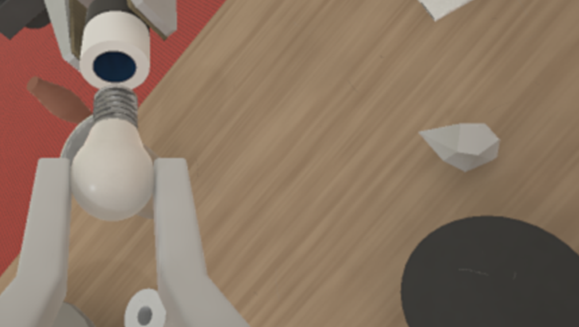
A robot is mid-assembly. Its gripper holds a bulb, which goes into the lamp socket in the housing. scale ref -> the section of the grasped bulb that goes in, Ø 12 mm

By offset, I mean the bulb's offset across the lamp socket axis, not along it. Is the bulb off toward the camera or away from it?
toward
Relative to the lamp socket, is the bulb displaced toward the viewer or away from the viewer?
Toward the viewer
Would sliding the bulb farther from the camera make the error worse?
No
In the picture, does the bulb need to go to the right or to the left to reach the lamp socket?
It needs to go to the left.
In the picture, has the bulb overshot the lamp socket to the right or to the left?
It has overshot to the right.
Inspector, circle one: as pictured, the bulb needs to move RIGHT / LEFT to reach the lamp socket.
Left
